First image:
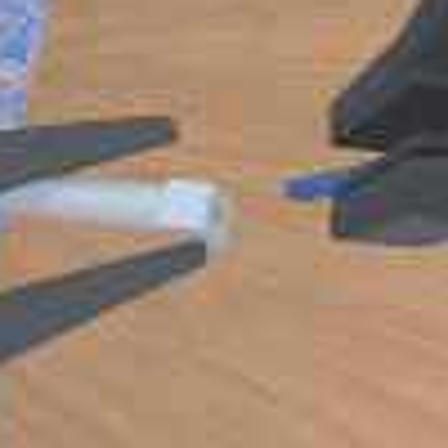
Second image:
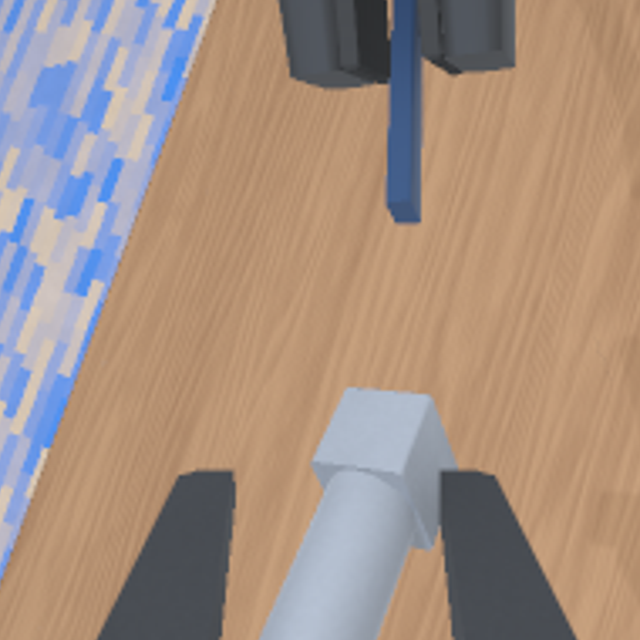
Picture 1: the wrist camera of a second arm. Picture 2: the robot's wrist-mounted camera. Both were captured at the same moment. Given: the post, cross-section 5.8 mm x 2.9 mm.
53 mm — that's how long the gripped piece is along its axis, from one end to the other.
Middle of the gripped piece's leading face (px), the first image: (219, 215)
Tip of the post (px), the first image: (295, 192)
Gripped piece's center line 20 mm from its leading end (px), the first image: (131, 204)
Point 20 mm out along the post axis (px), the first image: (218, 210)
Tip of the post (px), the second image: (403, 213)
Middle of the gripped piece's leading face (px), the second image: (403, 428)
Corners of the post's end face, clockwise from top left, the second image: (384, 202), (410, 200), (421, 223), (396, 225)
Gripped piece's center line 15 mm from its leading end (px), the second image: (354, 552)
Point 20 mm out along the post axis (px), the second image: (398, 385)
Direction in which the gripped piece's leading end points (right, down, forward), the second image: [0.36, -0.65, 0.67]
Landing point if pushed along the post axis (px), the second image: (408, 226)
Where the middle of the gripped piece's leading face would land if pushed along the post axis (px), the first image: (308, 195)
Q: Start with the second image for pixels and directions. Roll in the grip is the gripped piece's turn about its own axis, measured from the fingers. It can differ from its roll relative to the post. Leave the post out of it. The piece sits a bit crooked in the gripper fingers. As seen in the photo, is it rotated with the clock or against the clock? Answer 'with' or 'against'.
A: against
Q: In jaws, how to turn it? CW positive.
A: +18.9°
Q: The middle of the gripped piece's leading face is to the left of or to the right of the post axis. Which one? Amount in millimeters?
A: 0.6 mm right
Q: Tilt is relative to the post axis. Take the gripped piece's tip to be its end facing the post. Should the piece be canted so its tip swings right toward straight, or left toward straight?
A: Left
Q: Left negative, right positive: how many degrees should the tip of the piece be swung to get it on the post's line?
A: -17.3°
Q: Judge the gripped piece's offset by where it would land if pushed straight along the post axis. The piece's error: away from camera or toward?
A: Away from the camera.
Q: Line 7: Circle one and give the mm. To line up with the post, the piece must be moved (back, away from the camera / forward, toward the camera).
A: Forward, toward the camera, 3.5 mm
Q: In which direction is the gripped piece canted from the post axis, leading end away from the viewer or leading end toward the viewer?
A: Away
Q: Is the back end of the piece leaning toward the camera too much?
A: Yes
